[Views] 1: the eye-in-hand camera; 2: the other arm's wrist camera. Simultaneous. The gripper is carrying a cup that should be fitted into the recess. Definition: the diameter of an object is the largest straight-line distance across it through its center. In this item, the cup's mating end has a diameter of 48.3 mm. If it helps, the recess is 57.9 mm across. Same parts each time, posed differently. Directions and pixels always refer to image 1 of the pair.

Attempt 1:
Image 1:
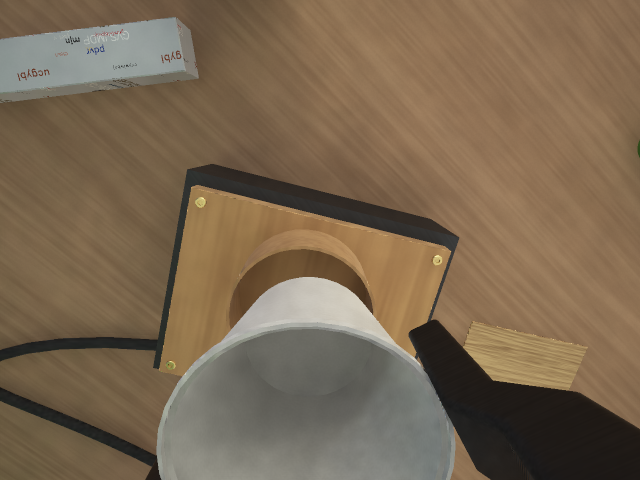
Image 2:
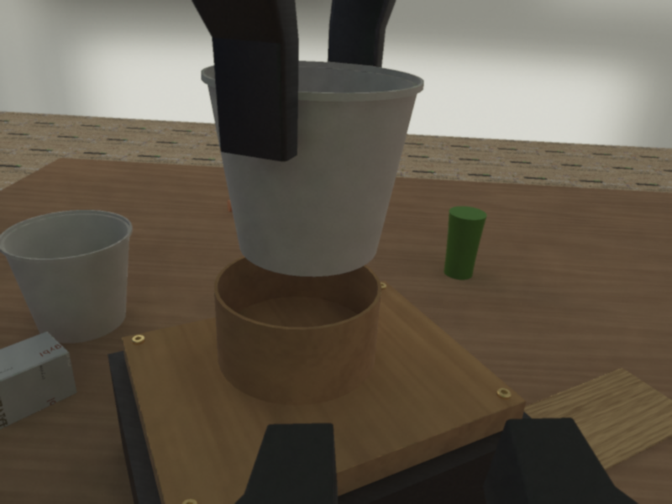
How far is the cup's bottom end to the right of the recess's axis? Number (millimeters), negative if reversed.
3.1
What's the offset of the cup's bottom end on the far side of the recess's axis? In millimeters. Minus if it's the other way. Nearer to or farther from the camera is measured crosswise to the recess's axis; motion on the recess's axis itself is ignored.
1.2
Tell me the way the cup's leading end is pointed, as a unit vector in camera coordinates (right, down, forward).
[-0.01, -0.25, 0.97]

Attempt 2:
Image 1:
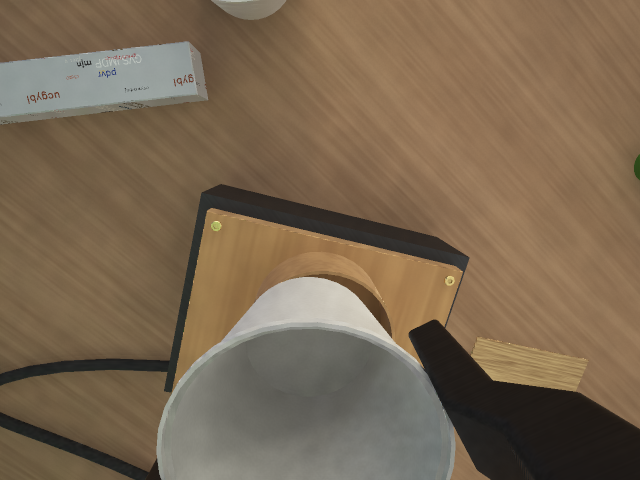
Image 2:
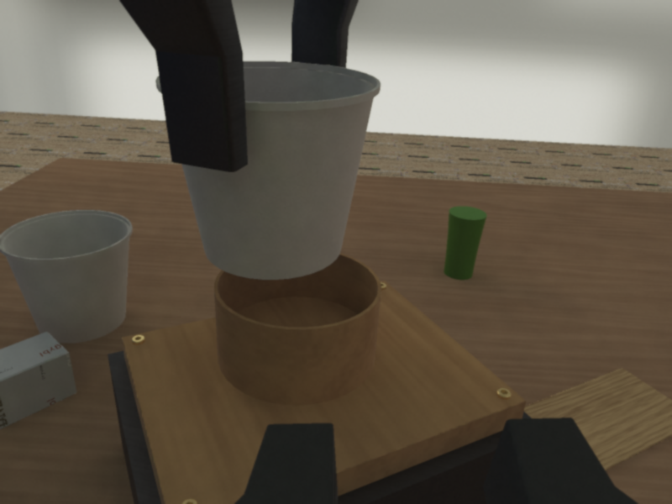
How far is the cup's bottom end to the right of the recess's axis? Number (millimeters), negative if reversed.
-4.6
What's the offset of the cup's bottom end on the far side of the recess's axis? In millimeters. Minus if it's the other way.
-8.5
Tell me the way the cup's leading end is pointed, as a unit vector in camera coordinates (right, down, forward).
[-0.01, -0.25, 0.97]

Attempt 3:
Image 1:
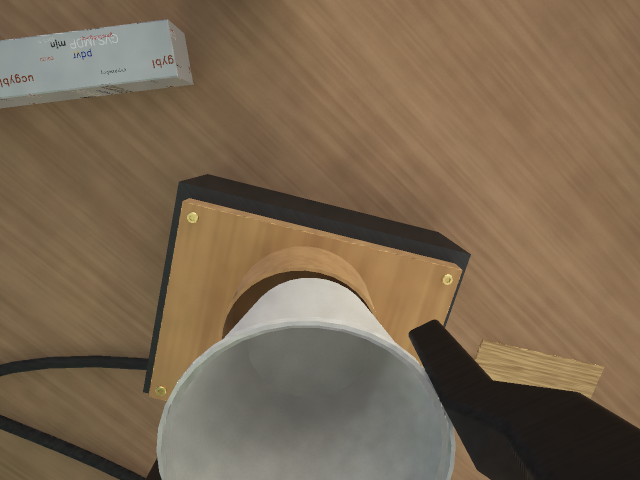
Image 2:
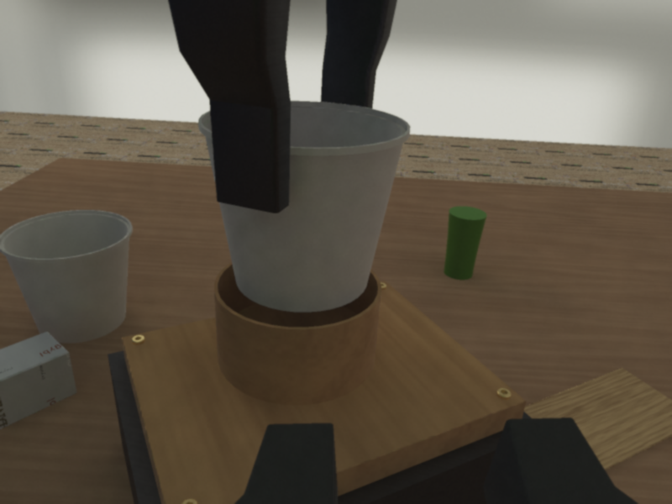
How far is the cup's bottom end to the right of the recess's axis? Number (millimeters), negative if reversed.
3.3
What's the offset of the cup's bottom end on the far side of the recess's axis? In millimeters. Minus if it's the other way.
-2.4
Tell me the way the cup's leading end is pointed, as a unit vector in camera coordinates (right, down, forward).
[-0.01, -0.24, 0.97]

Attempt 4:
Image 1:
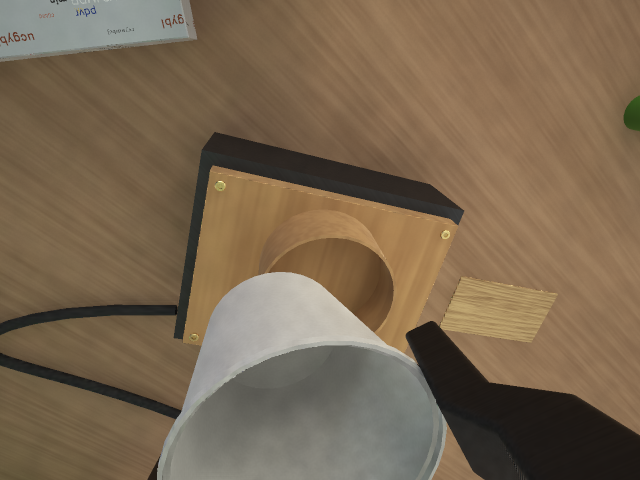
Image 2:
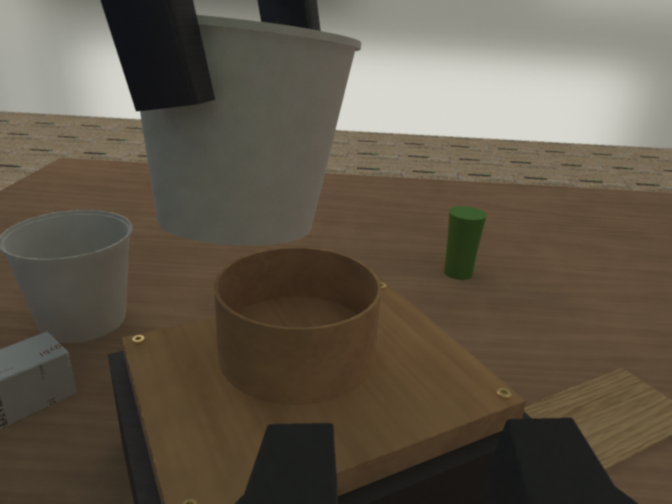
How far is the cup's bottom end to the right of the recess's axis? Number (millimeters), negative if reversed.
-22.1
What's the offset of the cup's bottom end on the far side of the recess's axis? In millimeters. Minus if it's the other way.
-6.8
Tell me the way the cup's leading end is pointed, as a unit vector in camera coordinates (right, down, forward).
[-0.24, -0.34, 0.91]

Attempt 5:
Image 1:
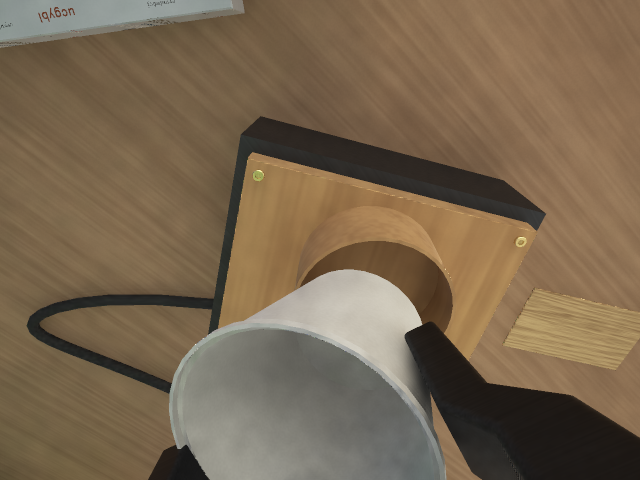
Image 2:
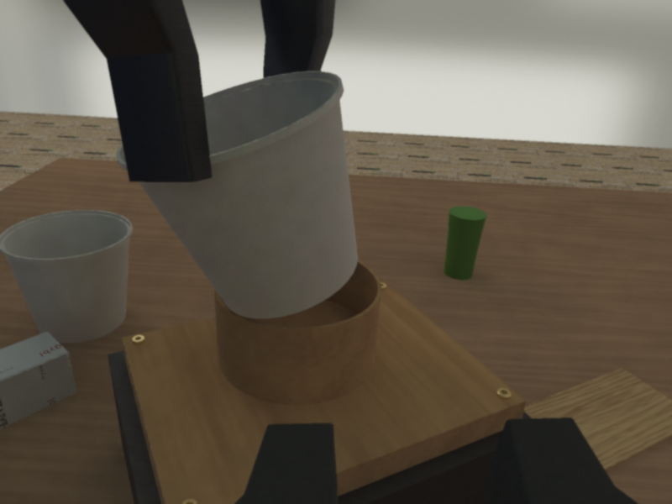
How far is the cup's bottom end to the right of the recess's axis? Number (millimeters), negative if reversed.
-7.4
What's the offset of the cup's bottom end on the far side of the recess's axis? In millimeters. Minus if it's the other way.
2.7
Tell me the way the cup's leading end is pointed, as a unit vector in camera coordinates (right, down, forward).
[0.33, -0.30, 0.89]
